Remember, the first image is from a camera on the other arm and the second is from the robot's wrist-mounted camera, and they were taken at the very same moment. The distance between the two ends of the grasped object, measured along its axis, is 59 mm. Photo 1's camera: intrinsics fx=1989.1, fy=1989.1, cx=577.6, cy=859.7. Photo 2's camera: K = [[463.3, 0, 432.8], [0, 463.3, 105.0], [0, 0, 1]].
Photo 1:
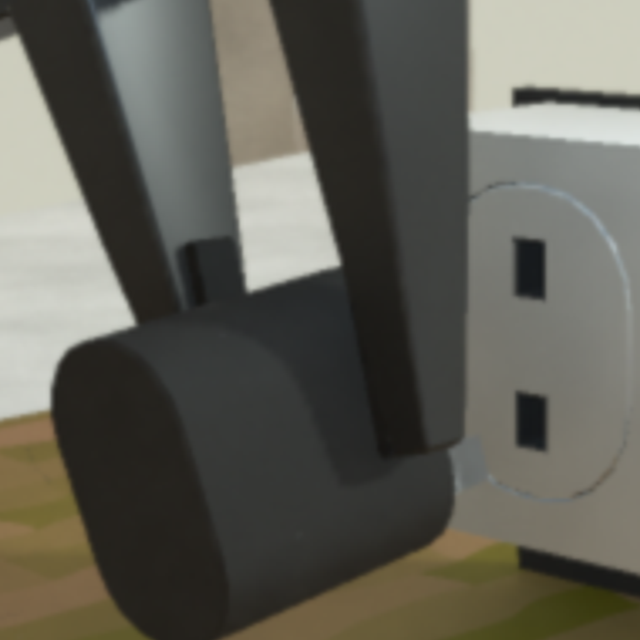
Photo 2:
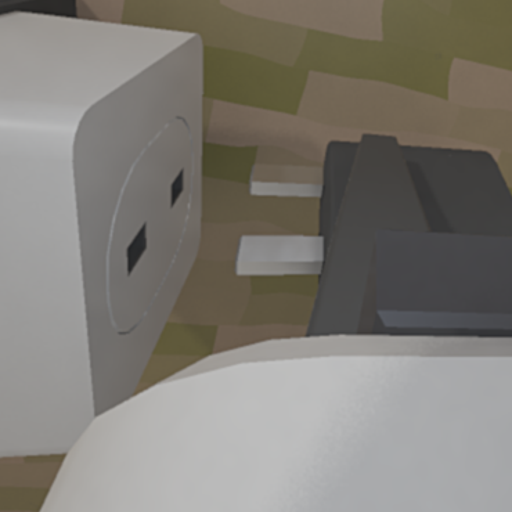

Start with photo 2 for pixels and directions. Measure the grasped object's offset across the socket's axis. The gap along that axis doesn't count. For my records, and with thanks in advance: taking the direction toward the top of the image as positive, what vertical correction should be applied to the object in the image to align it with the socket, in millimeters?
-1 mm
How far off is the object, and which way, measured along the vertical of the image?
1 mm toward the top
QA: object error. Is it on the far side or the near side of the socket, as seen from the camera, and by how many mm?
Far side, 2 mm
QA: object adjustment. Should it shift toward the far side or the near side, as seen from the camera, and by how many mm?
Near side, 2 mm
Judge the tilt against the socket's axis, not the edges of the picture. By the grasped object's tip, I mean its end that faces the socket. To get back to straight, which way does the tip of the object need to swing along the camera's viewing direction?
Away from the camera
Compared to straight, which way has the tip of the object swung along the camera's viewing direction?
Toward the camera
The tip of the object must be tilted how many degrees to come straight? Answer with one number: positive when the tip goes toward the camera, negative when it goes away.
-3.9°
